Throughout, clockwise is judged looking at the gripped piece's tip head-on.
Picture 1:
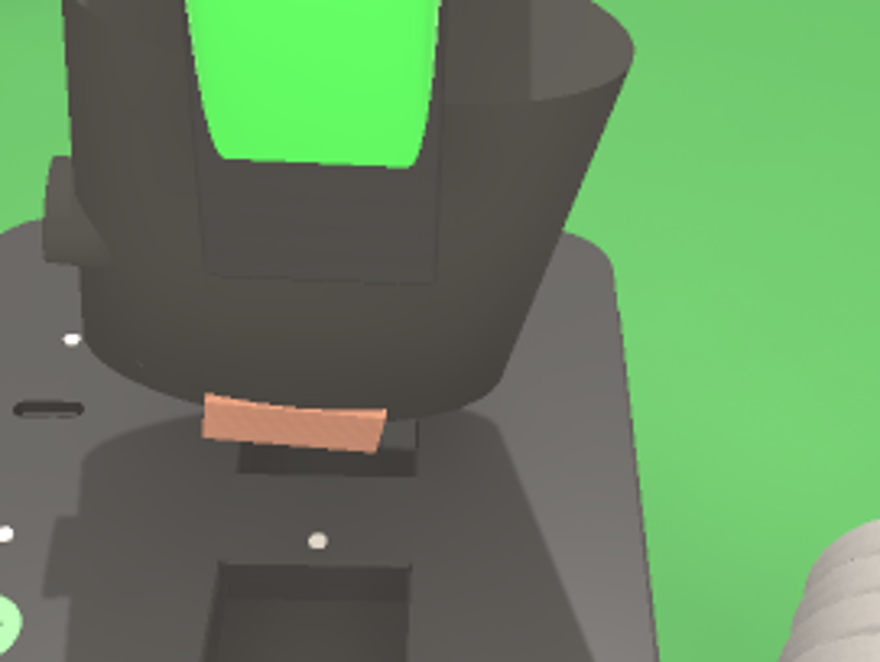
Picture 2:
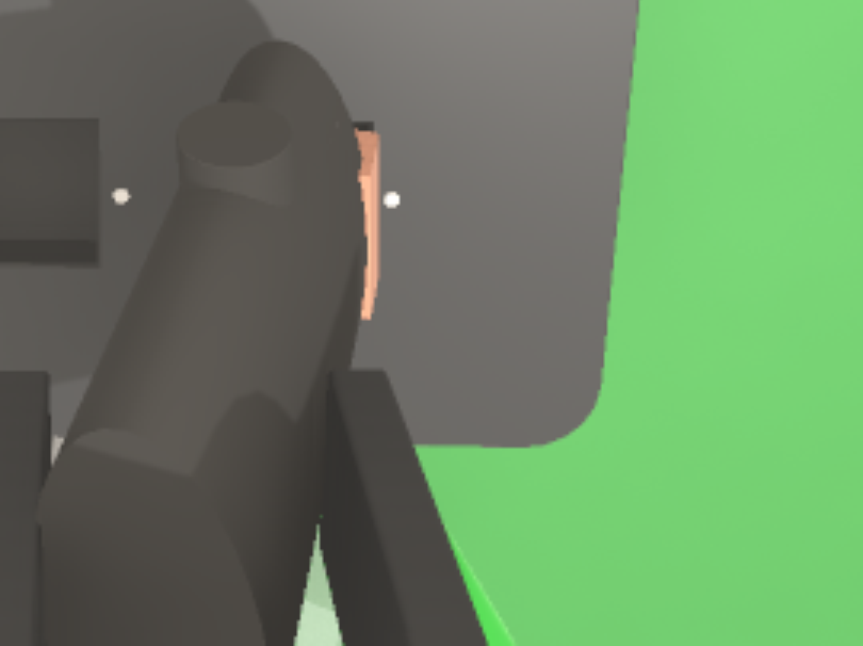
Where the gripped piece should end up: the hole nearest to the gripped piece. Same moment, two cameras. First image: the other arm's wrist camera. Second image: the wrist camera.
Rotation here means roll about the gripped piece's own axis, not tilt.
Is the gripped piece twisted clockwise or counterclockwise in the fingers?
Clockwise
